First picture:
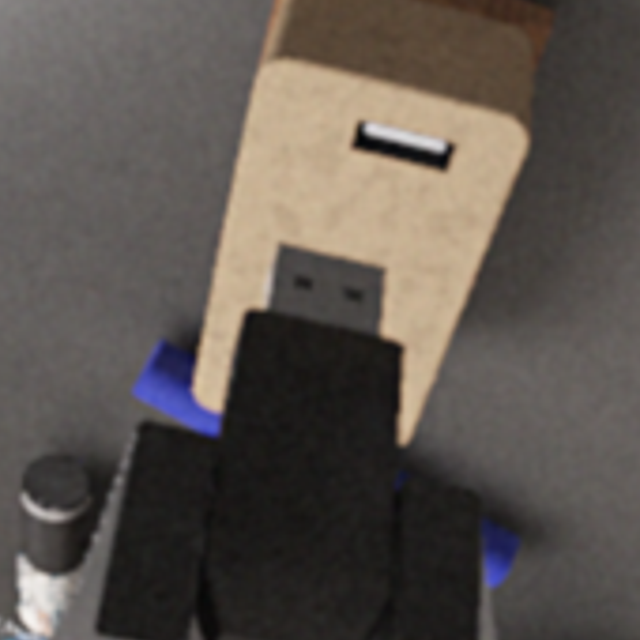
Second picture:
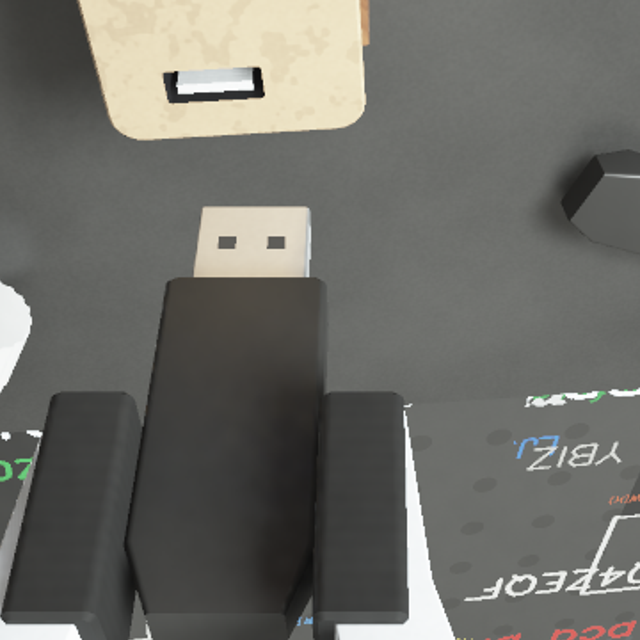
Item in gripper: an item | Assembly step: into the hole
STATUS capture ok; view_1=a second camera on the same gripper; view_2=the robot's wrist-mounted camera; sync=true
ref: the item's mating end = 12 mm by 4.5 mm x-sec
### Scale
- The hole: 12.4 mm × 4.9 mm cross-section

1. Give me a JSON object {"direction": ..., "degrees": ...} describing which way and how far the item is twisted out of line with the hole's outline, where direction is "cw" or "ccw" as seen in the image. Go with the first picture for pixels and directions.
{"direction": "cw", "degrees": 3}
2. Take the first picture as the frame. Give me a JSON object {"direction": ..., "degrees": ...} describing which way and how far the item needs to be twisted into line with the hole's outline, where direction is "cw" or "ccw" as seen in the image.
{"direction": "ccw", "degrees": 3}
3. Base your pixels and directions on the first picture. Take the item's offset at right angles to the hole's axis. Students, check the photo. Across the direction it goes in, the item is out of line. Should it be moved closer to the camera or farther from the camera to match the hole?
Farther
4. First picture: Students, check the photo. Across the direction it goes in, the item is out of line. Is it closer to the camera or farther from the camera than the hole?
Closer
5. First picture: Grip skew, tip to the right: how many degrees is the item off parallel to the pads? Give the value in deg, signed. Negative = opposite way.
0
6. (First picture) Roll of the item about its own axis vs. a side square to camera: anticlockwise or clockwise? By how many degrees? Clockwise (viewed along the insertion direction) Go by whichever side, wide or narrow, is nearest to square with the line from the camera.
Clockwise, 9°
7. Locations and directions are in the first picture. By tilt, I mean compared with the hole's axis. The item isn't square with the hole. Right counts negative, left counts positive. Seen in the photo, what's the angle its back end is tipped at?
-2°
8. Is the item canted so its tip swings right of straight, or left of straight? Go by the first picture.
Left
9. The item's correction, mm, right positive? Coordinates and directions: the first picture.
6.0 mm
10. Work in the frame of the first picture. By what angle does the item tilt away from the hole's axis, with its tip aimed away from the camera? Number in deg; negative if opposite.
1
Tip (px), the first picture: x=327, y=267
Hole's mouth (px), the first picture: x=403, y=146
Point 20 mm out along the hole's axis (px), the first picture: x=386, y=255
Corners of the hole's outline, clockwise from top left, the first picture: x=357, y=118, x=458, y=143, x=447, y=174, x=348, y=149
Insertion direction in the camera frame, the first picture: [0.04, -0.81, 0.59]
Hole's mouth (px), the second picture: x=214, y=85
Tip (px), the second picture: x=256, y=220
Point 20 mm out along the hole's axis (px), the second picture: x=204, y=191
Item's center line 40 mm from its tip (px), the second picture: x=226, y=537
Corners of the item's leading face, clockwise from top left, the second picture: x=201, y=205, x=309, y=205, x=311, y=234, x=205, y=234
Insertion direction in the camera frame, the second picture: [-0.04, -0.72, 0.69]
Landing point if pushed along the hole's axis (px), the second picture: x=262, y=86
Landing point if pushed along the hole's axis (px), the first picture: x=355, y=130
